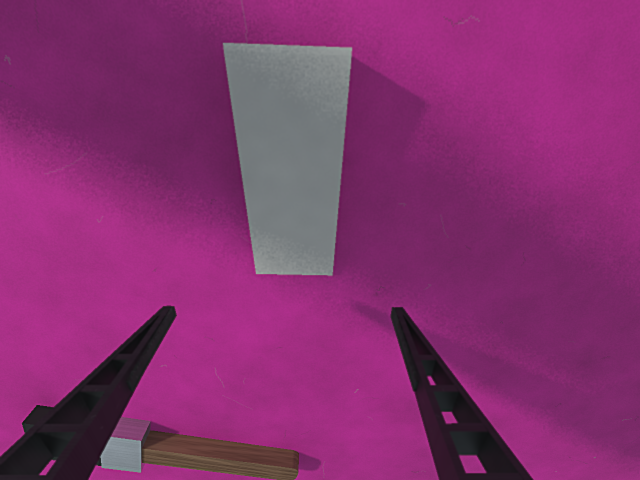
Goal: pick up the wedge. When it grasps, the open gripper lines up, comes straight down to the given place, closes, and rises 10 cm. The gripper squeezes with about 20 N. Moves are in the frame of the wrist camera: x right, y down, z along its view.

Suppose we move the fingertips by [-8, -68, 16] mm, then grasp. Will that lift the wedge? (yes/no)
yes

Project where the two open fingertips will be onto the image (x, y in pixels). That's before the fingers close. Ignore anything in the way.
[173, 122] and [361, 125]

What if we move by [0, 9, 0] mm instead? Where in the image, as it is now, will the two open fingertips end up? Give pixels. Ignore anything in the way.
[175, 336] and [390, 337]

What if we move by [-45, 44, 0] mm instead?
[41, 441] and [258, 441]

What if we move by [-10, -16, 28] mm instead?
[182, 258] and [351, 259]
